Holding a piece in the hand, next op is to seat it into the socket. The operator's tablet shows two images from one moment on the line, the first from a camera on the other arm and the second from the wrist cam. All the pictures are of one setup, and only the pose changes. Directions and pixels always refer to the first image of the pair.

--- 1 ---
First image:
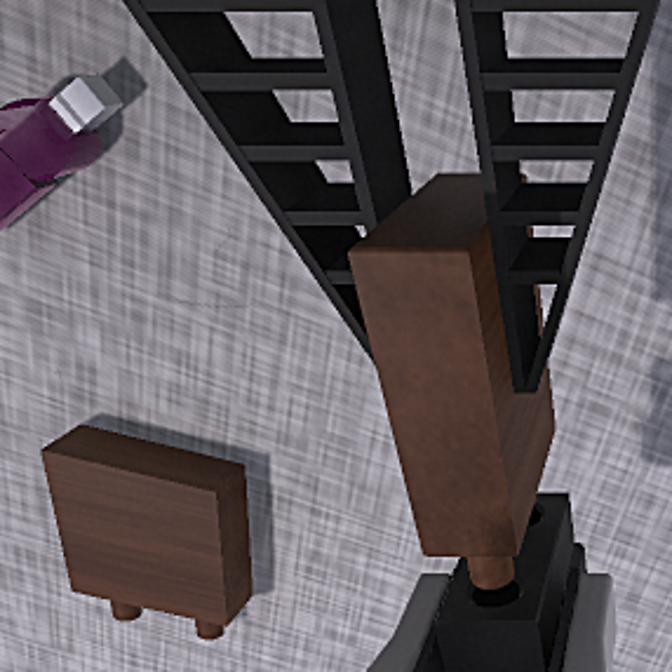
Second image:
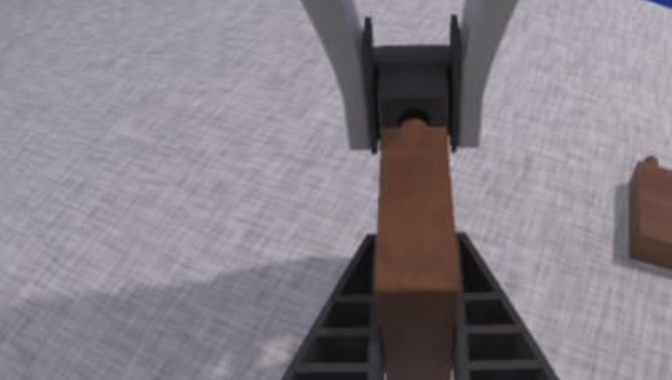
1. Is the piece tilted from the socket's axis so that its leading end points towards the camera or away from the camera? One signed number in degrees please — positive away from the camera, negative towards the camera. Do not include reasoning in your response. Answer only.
0

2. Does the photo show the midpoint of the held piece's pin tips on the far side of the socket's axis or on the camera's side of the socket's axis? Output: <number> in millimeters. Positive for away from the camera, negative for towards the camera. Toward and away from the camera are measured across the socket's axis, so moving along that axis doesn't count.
0.0

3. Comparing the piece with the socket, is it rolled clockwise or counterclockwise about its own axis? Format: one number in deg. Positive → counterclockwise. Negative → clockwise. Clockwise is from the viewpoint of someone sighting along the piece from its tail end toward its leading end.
0

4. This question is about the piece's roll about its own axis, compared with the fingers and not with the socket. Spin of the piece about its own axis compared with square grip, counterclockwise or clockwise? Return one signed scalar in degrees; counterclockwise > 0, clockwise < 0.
0

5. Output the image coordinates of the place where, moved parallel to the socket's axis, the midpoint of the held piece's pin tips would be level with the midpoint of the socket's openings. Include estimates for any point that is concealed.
[508, 549]

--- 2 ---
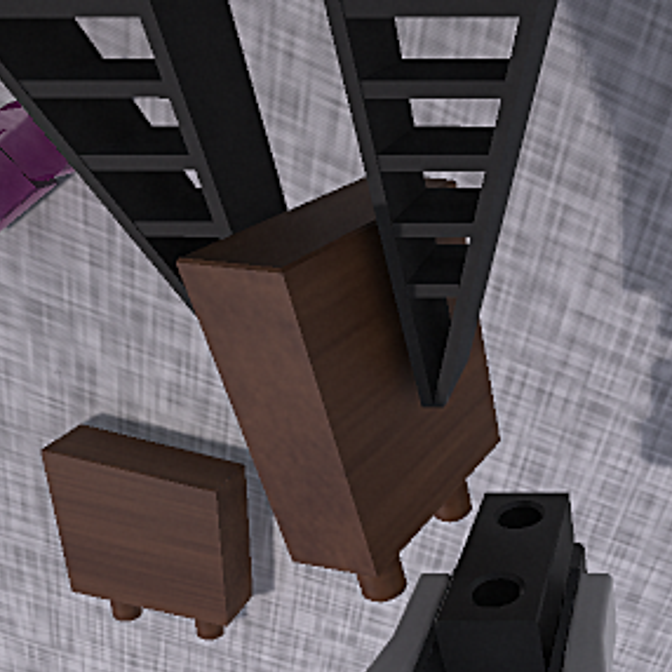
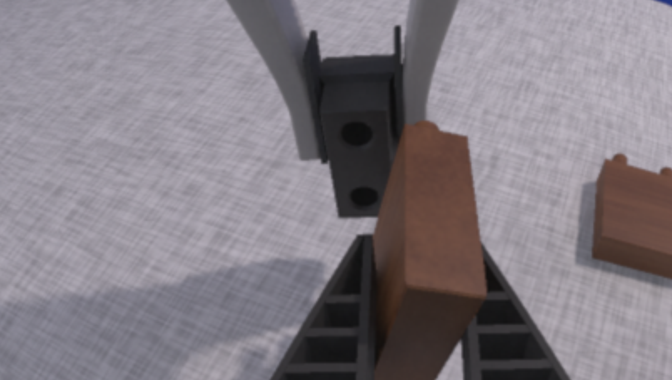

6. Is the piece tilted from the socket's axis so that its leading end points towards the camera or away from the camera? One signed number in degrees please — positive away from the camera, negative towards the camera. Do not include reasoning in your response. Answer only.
2

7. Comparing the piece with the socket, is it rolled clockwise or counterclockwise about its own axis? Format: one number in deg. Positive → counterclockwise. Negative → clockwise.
-15

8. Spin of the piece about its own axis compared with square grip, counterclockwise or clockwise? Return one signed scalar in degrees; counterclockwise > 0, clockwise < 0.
-15

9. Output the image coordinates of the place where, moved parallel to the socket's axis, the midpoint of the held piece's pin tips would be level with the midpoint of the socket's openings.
[424, 560]

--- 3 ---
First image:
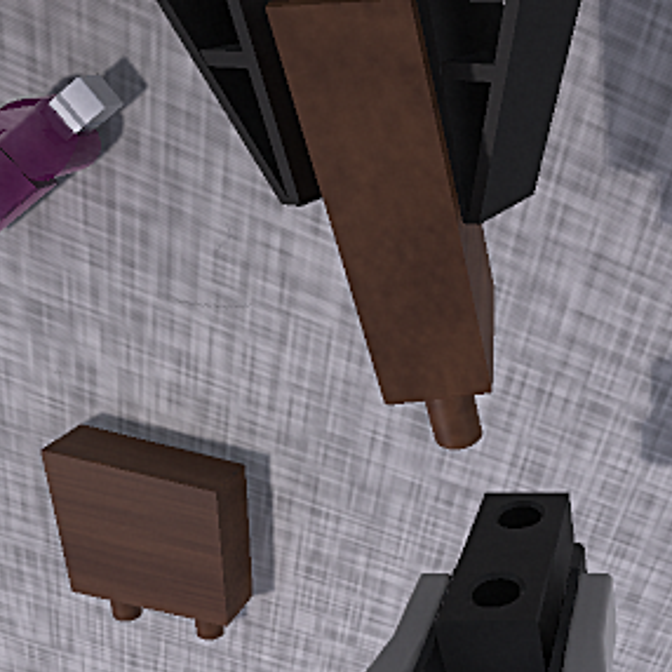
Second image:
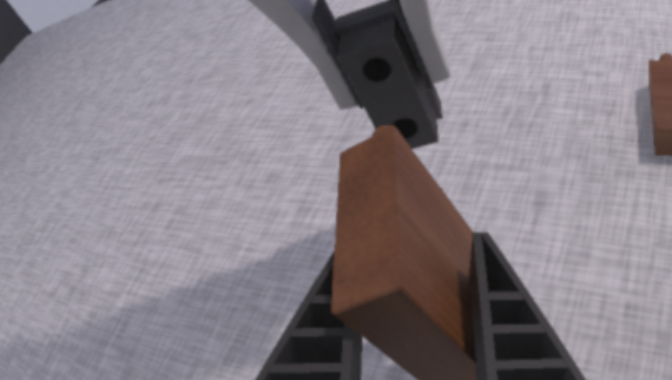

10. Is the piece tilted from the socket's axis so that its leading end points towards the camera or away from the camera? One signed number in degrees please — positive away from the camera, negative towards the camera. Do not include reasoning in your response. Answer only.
0

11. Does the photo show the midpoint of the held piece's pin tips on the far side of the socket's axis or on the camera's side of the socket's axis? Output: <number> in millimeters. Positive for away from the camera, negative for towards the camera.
3.5

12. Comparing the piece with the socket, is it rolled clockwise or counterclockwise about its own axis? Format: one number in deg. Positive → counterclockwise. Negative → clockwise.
11

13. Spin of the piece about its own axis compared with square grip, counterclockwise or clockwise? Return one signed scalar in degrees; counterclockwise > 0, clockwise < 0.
29

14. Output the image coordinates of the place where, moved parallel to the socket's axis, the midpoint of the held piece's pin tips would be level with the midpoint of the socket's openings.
[488, 540]

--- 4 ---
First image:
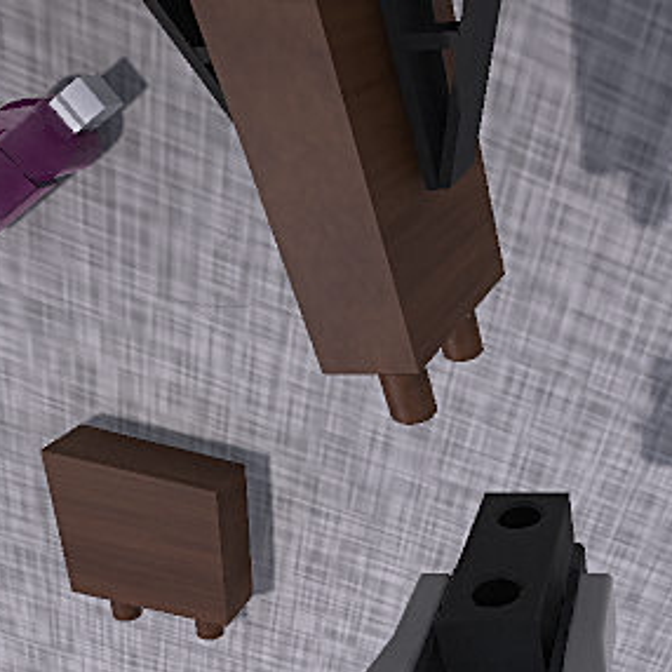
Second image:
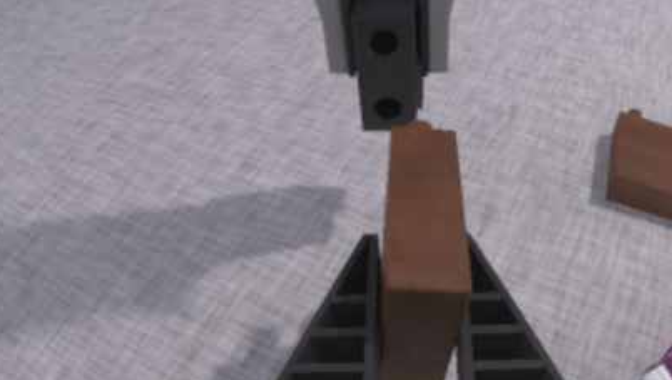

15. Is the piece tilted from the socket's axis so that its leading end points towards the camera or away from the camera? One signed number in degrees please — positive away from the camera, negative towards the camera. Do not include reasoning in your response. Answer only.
0

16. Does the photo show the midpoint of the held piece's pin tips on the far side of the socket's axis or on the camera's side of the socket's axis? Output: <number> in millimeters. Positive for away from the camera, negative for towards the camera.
10.1

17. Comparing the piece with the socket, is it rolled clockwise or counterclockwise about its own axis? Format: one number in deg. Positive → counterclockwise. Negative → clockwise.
-6

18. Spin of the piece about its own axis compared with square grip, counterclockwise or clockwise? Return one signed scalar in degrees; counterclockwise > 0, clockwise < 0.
-6

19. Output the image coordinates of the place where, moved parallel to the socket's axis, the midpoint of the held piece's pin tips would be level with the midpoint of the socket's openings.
[469, 522]

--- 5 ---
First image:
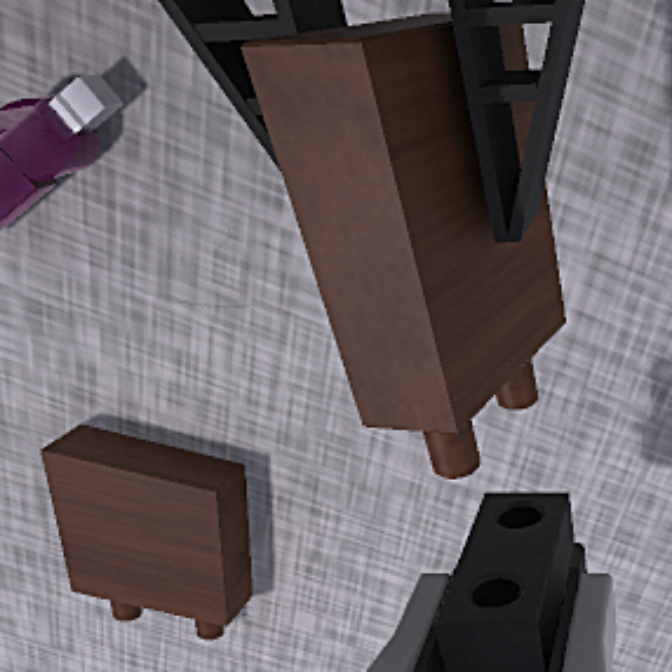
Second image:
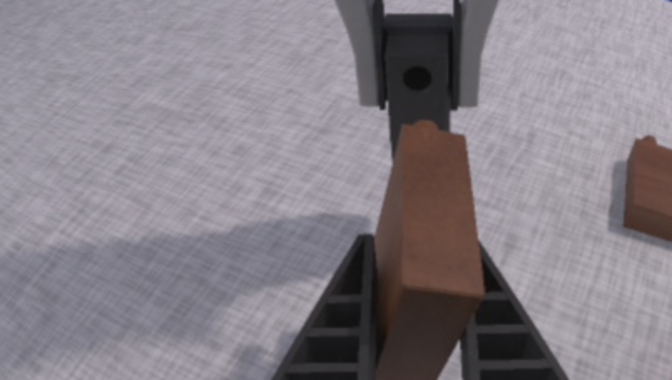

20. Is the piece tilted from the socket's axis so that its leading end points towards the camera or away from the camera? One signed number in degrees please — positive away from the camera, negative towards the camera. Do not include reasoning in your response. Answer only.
-1

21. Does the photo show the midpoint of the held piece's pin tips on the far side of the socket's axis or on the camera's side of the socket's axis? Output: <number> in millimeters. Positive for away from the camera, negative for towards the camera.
-0.2

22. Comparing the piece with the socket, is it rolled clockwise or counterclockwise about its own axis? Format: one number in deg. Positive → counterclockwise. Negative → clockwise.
-13

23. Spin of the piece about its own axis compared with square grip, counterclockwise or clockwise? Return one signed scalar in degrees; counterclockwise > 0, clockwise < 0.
-13

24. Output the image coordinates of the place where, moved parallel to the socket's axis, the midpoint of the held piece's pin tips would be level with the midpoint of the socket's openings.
[510, 549]
